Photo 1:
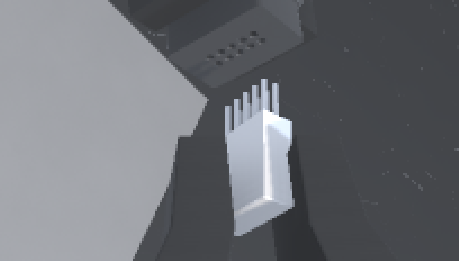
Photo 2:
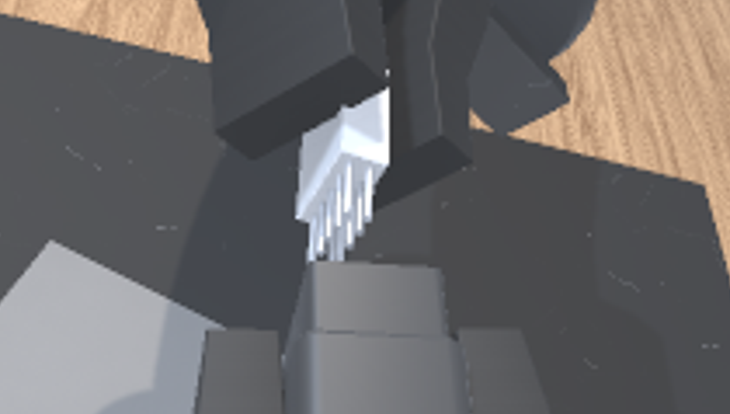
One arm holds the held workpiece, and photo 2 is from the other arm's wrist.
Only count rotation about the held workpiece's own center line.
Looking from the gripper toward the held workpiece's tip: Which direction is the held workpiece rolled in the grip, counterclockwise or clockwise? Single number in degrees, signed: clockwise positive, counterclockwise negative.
+29

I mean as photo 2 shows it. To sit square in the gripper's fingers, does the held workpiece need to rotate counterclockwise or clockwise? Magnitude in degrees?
clockwise, 29°

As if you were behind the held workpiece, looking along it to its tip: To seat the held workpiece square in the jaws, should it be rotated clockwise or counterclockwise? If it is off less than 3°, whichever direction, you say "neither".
counterclockwise
